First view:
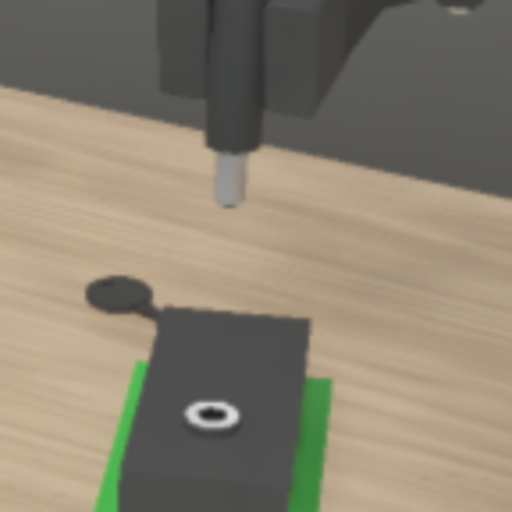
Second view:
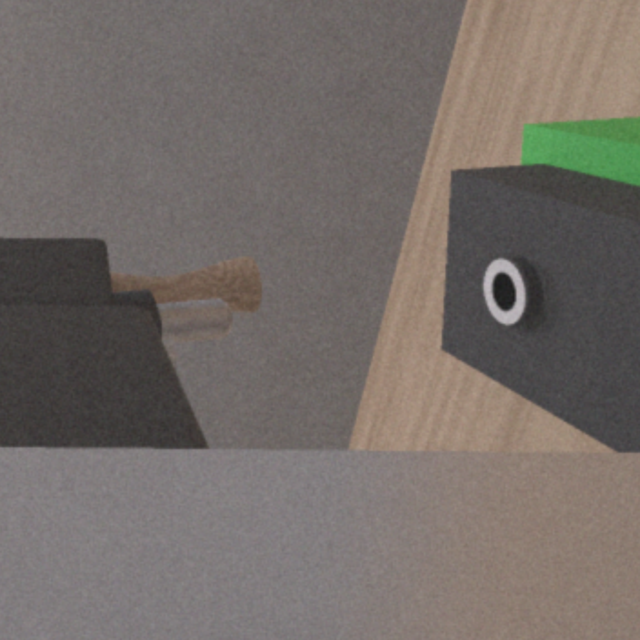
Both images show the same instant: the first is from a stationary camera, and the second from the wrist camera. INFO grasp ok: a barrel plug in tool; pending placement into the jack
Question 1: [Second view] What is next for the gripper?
It's lined up and straight, so slide it straight in.
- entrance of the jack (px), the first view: (212, 414)
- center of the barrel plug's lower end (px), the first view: (228, 203)
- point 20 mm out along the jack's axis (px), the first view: (219, 317)
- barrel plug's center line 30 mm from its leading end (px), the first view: (240, 33)
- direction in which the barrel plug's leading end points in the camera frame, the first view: [-0.01, 0.81, 0.58]
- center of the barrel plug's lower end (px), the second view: (227, 318)
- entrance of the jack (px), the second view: (504, 291)
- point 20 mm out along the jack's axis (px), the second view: (376, 303)
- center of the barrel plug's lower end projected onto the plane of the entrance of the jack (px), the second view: (503, 292)
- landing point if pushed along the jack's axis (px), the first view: (212, 414)
